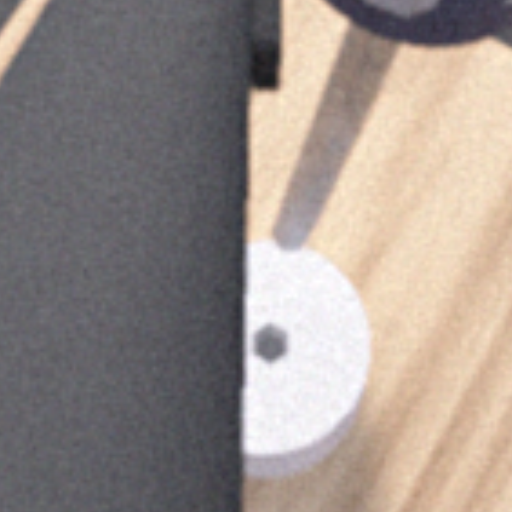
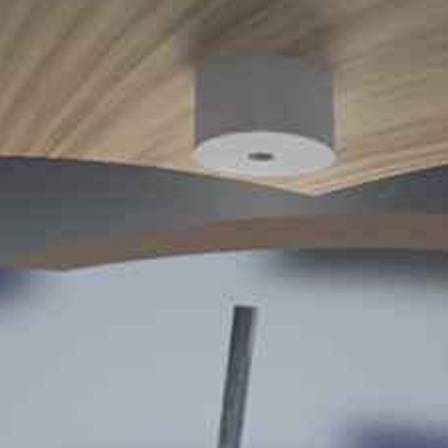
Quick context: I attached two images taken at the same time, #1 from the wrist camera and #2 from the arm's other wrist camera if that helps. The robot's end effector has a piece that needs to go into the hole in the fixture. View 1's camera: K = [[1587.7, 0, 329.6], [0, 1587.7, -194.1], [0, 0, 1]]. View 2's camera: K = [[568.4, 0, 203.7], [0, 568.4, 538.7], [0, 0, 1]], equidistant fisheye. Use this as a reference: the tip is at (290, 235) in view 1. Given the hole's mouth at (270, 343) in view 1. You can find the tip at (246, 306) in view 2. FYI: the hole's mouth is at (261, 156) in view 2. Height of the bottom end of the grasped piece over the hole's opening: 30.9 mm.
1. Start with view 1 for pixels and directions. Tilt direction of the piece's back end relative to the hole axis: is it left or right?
right
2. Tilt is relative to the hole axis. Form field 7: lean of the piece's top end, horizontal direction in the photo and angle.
Right, 6°
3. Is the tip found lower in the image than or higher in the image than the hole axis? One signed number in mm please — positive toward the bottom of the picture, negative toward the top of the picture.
-5
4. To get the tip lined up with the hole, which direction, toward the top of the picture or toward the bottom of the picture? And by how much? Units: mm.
down, 5 mm
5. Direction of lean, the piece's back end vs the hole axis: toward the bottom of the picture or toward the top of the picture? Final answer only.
down
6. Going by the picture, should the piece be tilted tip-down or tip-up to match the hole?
tip-down
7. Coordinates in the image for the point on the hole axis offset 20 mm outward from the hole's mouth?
(270, 300)
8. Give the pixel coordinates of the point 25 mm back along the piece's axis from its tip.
(317, 171)
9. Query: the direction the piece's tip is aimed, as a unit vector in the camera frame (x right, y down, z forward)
[-0.13, 0.50, 0.85]
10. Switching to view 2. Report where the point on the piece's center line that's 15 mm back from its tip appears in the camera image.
(237, 378)
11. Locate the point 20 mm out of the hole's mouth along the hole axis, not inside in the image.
(260, 251)
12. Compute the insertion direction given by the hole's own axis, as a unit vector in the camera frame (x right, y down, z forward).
[0.01, -0.94, -0.33]
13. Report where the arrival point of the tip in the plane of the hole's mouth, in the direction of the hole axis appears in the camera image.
(247, 163)
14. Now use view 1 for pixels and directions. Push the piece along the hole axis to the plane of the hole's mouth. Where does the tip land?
(288, 308)
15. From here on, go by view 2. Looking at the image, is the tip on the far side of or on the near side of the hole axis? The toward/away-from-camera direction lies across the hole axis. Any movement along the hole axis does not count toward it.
far side
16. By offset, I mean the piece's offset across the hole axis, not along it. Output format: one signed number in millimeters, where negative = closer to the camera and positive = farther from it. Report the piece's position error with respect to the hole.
4
